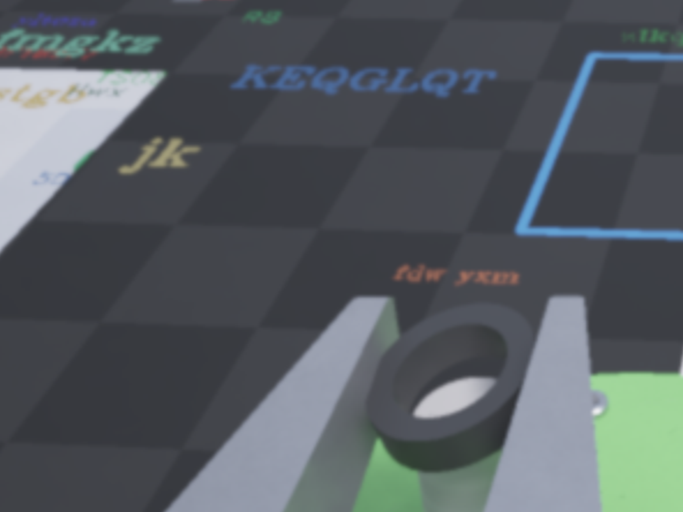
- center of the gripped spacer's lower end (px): (465, 401)
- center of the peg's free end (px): (468, 416)
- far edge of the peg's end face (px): (463, 379)
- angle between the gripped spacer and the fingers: 84°
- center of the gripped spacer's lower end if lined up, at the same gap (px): (466, 401)
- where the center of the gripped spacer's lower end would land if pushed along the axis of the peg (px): (467, 416)
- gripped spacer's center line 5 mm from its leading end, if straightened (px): (460, 367)

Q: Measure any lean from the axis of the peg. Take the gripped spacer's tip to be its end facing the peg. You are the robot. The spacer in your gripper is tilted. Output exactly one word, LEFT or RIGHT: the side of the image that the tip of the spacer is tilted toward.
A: RIGHT

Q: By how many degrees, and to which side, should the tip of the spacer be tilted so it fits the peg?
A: 12° to the left
